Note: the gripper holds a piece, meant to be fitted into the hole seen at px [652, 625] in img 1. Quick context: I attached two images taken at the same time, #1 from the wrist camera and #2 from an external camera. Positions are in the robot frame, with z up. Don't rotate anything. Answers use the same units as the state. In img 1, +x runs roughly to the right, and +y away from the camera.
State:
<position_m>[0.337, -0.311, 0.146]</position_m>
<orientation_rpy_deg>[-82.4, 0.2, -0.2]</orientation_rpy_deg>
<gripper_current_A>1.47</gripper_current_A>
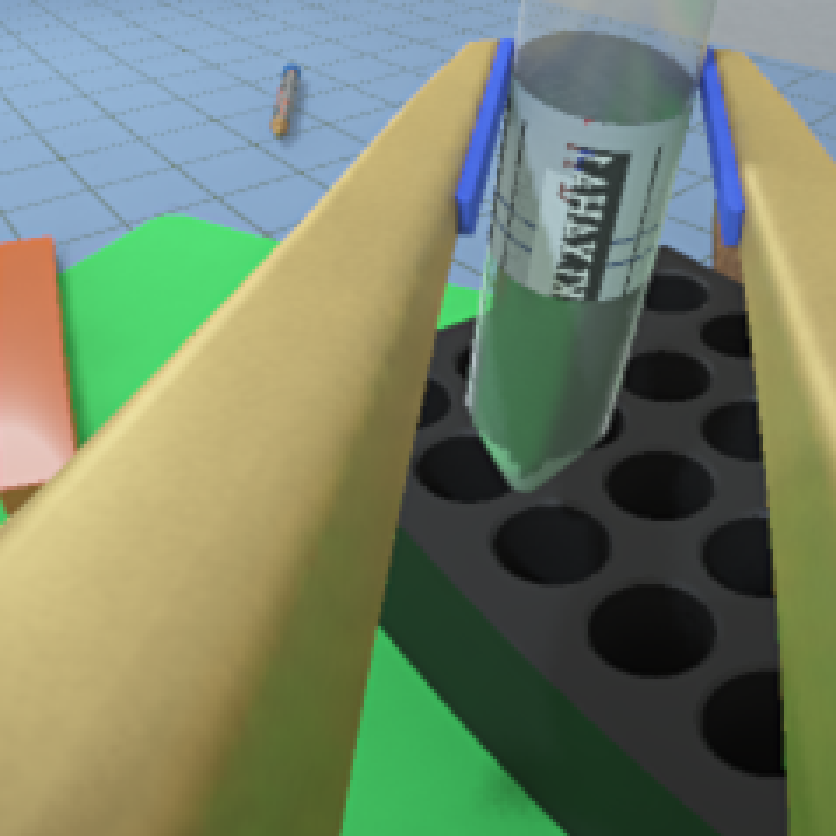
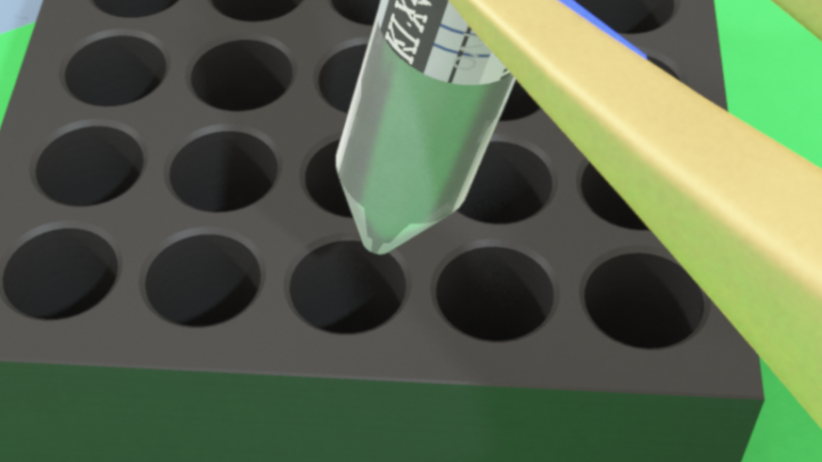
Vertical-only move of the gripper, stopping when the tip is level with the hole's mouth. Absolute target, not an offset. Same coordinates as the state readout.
[0.337, -0.311, 0.119]
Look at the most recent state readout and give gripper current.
1.47 A
